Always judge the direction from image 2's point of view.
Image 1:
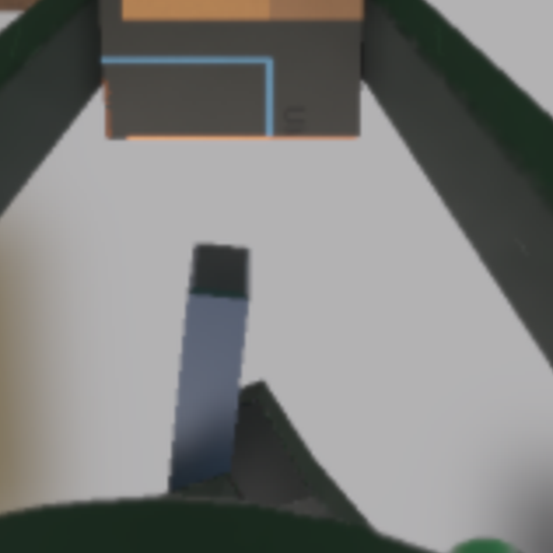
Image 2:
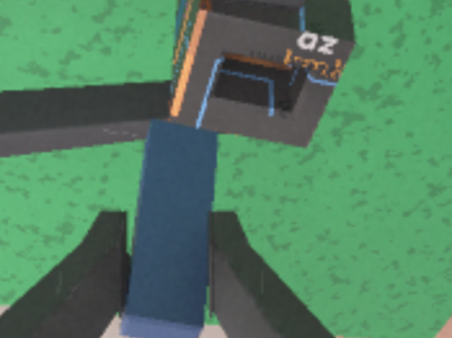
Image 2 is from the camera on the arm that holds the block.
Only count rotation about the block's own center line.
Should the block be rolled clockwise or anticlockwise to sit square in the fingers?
anticlockwise

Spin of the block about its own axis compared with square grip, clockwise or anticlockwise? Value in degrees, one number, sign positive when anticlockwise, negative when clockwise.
-13
